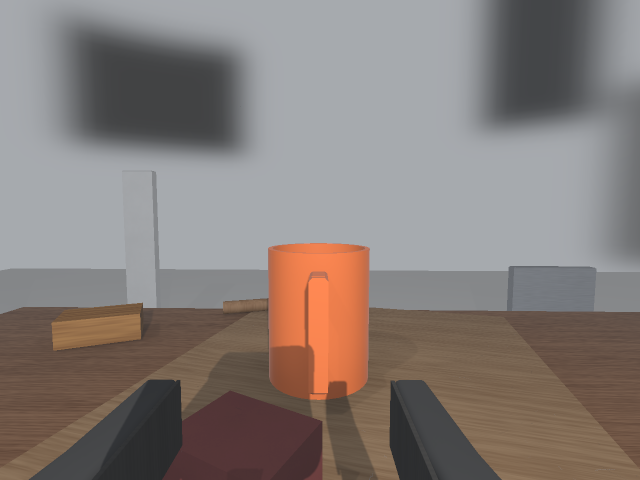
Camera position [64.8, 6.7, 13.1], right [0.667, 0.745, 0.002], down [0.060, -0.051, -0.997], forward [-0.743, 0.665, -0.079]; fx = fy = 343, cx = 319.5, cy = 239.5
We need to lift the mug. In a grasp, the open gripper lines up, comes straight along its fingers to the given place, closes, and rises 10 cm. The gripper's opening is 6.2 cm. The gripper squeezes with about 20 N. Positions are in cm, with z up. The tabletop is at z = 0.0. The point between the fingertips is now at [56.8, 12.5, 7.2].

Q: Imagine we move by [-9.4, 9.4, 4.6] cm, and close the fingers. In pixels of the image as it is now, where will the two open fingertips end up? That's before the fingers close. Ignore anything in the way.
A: [269, 232] and [361, 232]

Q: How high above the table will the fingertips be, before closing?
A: 11.8 cm

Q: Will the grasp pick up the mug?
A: No

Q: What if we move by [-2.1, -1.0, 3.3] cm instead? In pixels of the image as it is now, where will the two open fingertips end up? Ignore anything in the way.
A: [122, 296] and [319, 296]

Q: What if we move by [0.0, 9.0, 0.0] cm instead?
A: [375, 338] and [506, 339]
